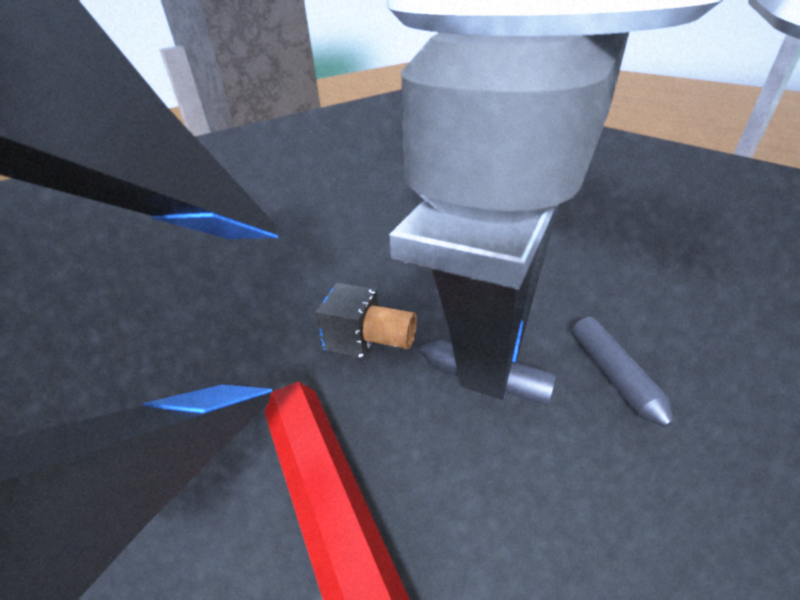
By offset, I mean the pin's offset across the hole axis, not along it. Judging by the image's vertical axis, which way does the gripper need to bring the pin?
Up
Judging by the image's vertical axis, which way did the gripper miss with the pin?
Down
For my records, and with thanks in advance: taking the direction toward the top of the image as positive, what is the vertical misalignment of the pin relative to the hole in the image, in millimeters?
-6.0 mm
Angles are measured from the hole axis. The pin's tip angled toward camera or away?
away
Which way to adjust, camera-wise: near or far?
Far.
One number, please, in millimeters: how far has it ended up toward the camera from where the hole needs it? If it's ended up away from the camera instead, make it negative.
+6.5 mm
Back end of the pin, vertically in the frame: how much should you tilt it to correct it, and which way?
6.2°, up
